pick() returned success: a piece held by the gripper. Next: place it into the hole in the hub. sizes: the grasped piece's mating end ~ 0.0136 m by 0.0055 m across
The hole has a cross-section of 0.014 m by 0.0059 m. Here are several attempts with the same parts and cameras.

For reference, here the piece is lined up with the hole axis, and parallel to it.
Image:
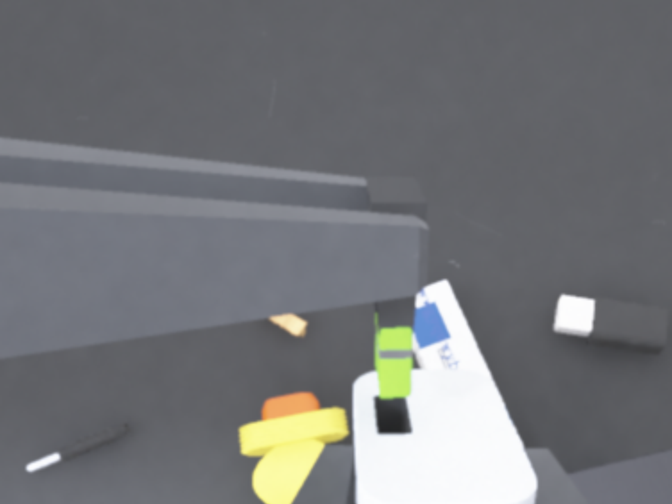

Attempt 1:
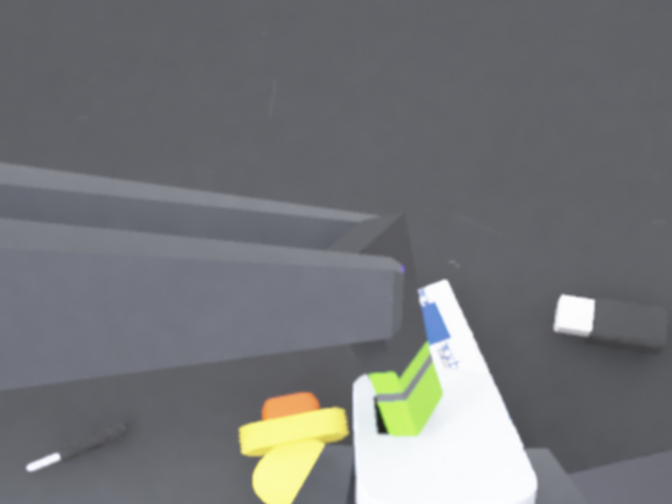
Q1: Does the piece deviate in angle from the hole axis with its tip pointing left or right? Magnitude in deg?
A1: 18° right
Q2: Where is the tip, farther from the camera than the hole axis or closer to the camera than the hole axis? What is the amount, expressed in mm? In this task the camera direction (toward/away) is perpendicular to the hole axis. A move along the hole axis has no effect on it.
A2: 3.1 mm closer
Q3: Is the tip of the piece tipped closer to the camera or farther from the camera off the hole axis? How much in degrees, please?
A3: 0°

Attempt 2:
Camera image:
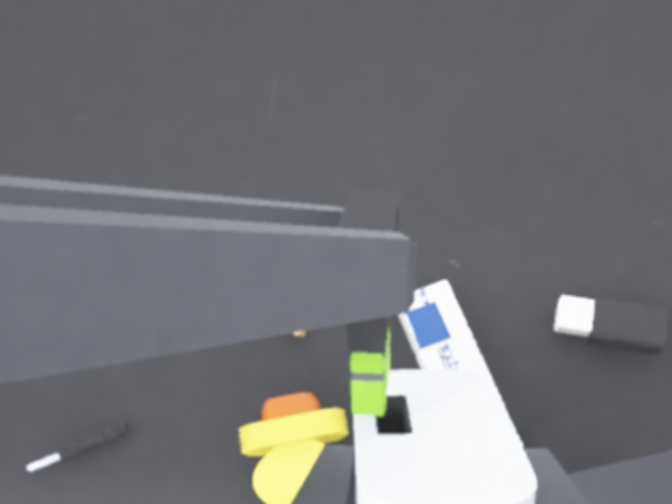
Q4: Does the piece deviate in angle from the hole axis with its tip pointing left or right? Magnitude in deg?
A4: 0°
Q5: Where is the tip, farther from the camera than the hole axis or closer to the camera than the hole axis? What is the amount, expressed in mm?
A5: 0.7 mm closer
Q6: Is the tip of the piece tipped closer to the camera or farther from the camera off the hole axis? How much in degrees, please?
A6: 8° farther

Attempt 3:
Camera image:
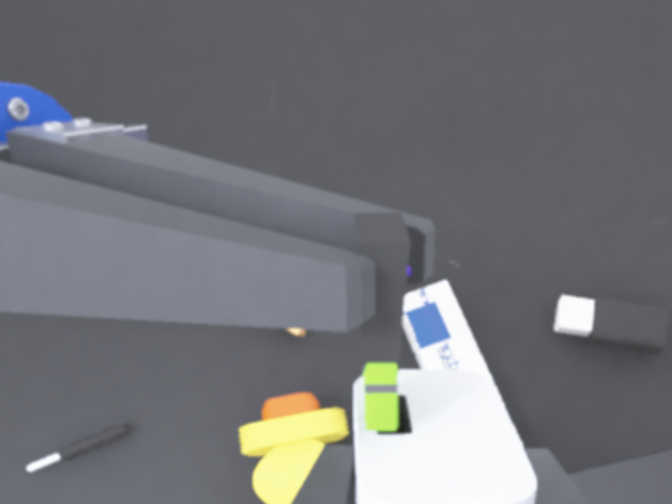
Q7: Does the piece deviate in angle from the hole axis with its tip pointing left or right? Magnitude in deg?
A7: 0°
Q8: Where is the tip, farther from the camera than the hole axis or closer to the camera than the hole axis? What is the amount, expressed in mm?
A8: 1.6 mm closer
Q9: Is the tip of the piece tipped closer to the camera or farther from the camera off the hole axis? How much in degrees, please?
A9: 1° closer

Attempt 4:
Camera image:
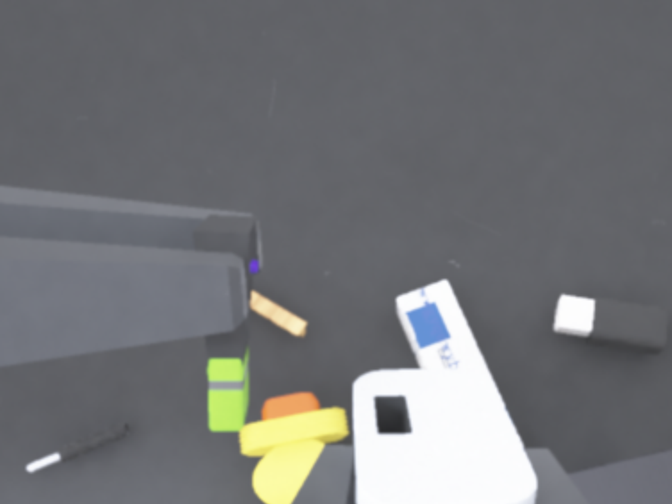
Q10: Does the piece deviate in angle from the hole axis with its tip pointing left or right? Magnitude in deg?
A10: 4° left
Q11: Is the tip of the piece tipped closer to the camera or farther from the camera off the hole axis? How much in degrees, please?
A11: 7° closer

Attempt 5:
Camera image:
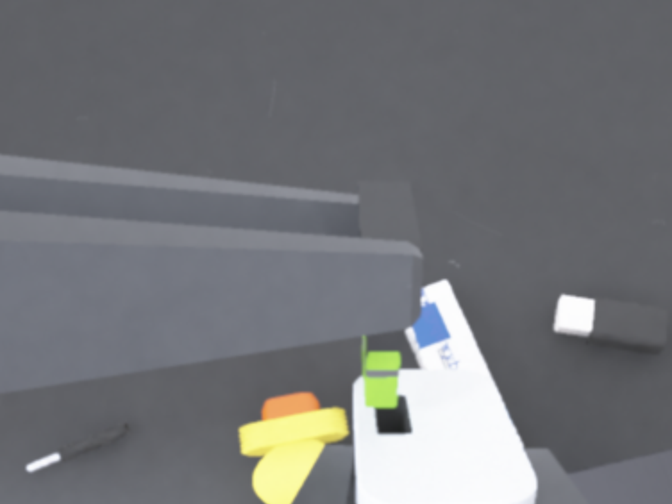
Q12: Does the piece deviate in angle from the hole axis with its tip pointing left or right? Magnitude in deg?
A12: 2° left
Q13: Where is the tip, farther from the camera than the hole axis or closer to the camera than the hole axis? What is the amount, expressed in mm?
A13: 0.4 mm closer
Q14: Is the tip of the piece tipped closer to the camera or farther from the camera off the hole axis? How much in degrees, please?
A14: 16° farther

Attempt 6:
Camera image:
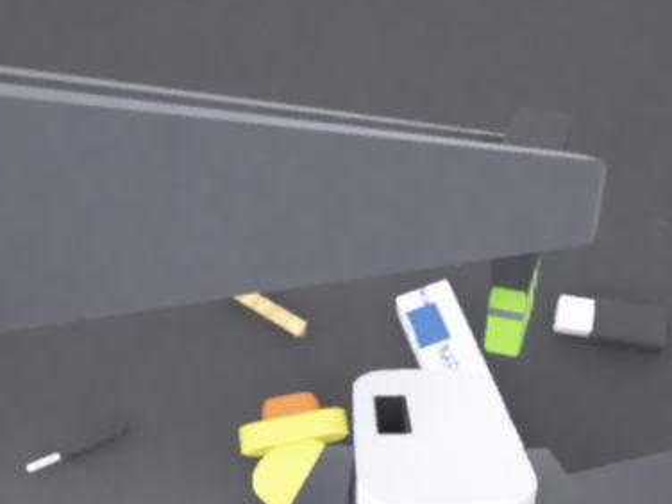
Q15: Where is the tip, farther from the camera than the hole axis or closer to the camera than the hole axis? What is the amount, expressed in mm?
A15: 0.3 mm closer
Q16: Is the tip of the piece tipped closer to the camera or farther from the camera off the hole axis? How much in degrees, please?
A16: 16° farther

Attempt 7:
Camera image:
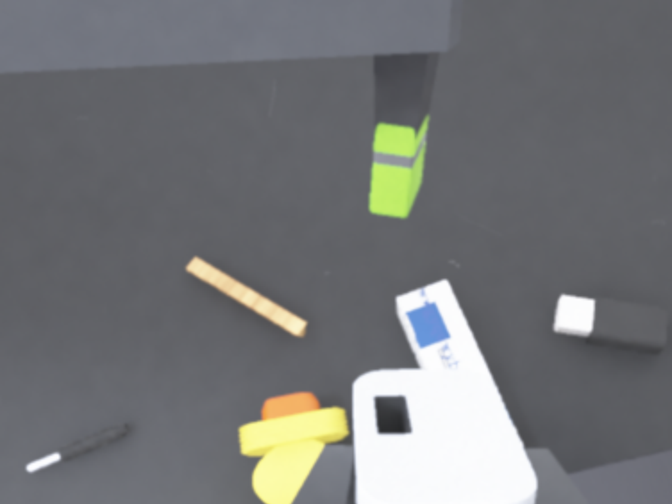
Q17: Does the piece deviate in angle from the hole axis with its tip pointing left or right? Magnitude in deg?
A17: 4° left
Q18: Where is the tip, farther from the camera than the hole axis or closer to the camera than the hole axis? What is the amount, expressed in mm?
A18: 5.0 mm closer
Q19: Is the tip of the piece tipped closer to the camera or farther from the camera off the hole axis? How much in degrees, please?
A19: 10° farther
